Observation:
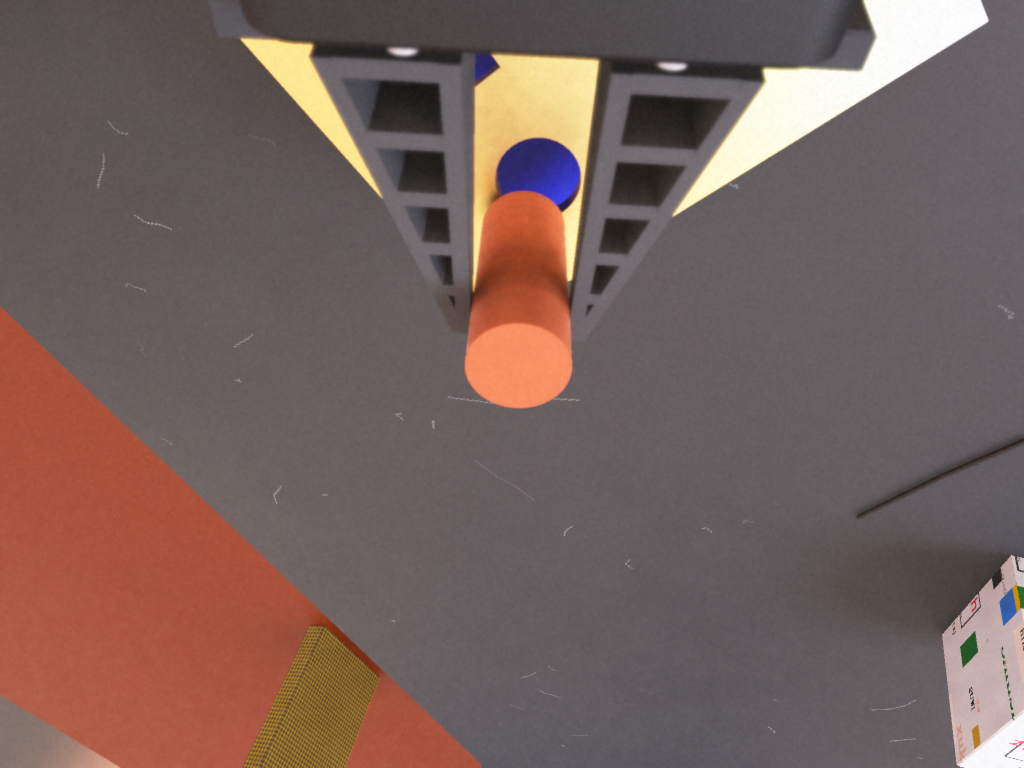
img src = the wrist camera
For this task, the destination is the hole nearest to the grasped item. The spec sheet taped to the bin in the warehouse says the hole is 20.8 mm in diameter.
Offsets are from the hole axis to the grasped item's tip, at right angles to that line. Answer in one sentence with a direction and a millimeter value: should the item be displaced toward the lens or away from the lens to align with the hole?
It should be displaced 11.1 mm toward the lens.
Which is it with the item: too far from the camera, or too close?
Too far from the camera, 11.1 mm.
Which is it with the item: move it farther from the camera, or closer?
Move it closer to the camera, 11.1 mm.
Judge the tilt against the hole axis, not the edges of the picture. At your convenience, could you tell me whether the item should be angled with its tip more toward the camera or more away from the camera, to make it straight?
Away
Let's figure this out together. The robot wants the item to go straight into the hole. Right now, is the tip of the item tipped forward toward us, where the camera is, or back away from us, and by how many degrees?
Forward toward us, 2 degrees.
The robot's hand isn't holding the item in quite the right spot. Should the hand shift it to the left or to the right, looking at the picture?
It should shift it to the right.
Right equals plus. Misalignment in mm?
-2.9 mm
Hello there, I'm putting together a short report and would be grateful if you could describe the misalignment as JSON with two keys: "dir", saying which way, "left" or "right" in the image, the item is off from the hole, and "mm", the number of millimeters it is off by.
{"dir": "left", "mm": 2.9}
